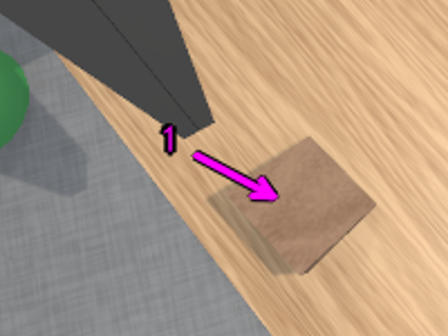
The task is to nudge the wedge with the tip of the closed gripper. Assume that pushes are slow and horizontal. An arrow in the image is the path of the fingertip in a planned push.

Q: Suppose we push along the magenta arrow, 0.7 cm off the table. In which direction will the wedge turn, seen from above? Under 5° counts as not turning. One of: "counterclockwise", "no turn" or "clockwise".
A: no turn
